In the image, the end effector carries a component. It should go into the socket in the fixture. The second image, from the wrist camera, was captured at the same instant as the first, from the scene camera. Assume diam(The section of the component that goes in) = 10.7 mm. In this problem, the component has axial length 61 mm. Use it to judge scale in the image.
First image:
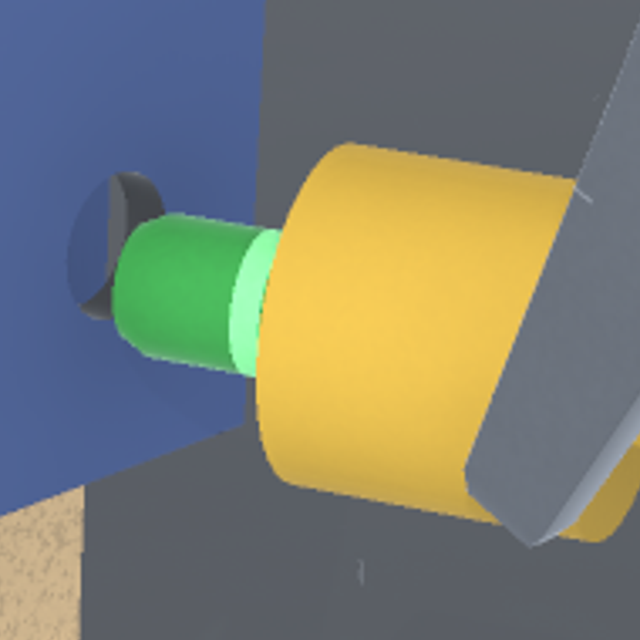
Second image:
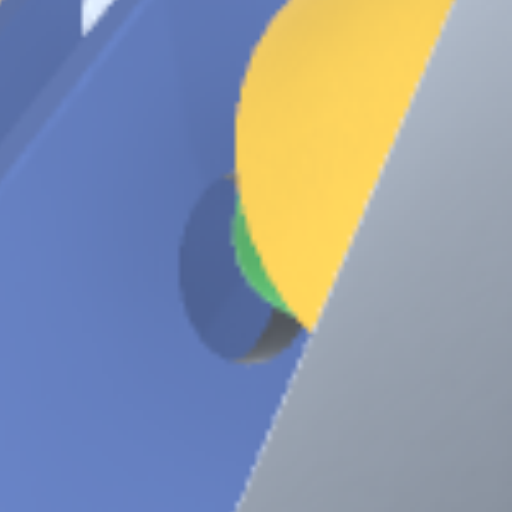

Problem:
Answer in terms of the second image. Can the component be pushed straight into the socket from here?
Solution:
No. Swing the component's rear end 11° down in the image and 10° away from the camera, pivoting on its tip. Shift the component 1.2 mm down in the image and 1.7 mm towards the camera. Then guide it straight in.
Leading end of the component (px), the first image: (138, 280)
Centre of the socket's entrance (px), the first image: (117, 245)
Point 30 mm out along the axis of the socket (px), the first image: (450, 338)
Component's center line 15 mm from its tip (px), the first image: (328, 314)
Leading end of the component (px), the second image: (295, 237)
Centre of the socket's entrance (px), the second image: (250, 265)
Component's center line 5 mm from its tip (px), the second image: (336, 214)
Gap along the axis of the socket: 2.4 mm
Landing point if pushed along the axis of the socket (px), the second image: (269, 241)
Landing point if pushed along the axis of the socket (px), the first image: (113, 273)
